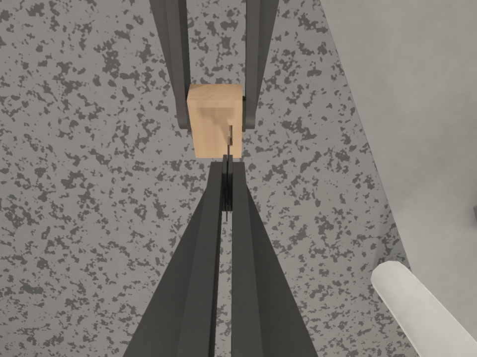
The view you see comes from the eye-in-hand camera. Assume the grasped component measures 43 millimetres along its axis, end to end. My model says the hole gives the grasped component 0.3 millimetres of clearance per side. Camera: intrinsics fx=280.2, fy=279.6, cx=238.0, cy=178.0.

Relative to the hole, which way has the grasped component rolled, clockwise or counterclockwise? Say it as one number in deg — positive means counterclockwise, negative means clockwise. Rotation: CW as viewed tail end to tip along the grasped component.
-1

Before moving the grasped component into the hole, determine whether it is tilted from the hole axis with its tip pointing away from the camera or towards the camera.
away

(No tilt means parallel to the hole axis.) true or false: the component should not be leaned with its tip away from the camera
true

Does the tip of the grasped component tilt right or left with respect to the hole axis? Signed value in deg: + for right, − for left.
0

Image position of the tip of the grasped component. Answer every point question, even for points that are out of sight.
[229, 141]

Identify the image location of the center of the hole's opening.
[230, 136]

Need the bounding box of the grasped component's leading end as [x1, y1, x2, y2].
[228, 131, 229, 150]

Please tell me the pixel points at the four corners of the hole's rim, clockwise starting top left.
[229, 125], [232, 125], [232, 146], [229, 146]

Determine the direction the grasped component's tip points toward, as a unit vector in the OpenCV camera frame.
[0.00, -0.74, 0.67]

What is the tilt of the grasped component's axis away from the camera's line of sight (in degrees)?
40 degrees

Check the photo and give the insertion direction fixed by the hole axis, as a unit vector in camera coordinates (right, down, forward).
[0.00, -0.76, 0.65]

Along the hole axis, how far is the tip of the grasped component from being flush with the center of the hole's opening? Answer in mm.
2 mm

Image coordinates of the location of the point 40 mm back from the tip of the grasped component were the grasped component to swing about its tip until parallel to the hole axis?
[227, 207]

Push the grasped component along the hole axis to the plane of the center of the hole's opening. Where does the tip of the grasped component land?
[229, 138]

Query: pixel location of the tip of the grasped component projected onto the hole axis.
[230, 139]
